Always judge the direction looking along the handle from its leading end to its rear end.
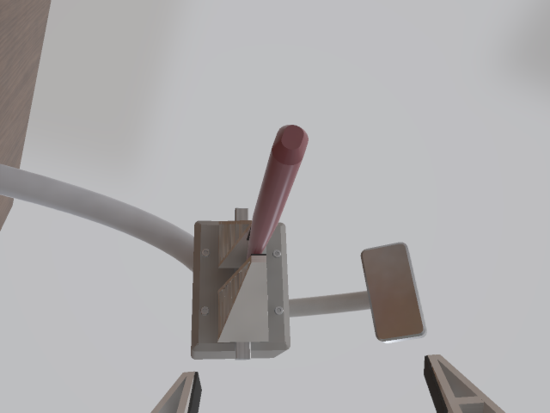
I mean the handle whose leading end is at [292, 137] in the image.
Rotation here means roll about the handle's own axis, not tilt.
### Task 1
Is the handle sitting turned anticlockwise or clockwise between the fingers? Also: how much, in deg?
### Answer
clockwise, 19 degrees
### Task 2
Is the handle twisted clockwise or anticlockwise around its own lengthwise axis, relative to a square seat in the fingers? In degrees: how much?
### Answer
clockwise, 19 degrees
